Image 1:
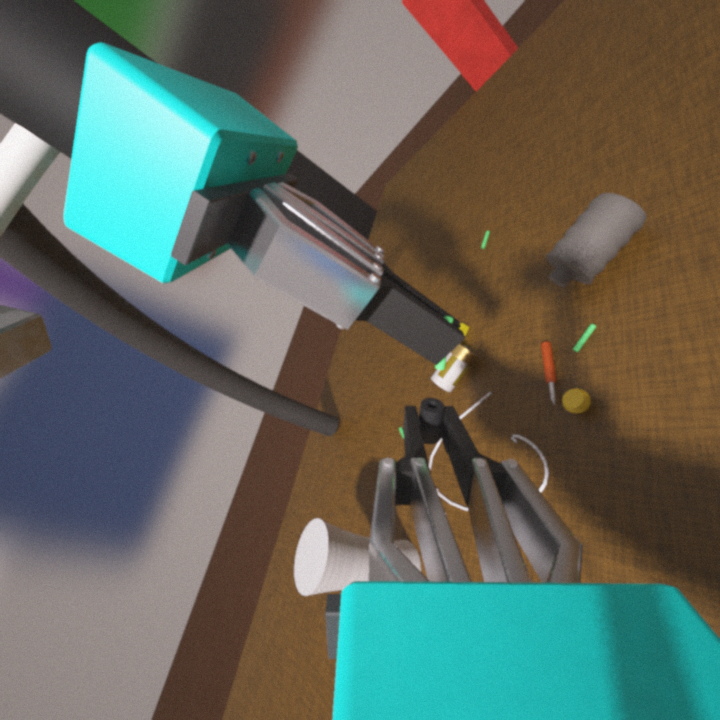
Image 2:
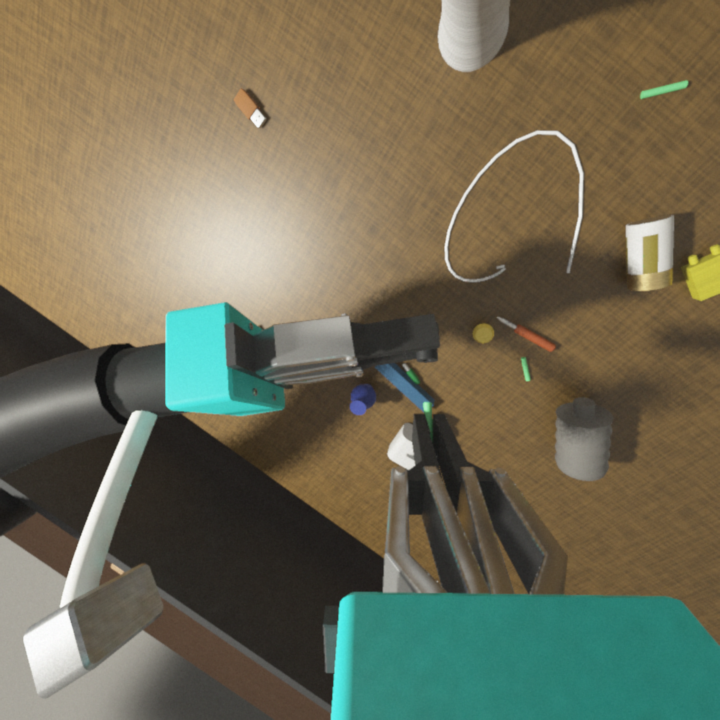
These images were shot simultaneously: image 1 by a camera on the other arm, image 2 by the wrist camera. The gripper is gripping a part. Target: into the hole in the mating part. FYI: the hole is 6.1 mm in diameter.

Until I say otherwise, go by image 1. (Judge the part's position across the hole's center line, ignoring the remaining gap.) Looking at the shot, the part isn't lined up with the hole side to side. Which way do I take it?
Left
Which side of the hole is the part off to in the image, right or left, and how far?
Right, 1 mm
